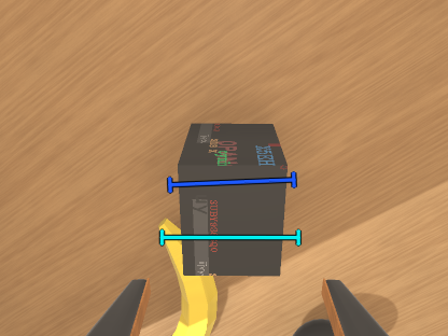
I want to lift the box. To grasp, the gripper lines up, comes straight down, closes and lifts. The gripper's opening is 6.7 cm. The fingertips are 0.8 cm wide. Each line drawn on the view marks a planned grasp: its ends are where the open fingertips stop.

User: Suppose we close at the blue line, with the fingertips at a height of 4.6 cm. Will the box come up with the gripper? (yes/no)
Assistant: yes
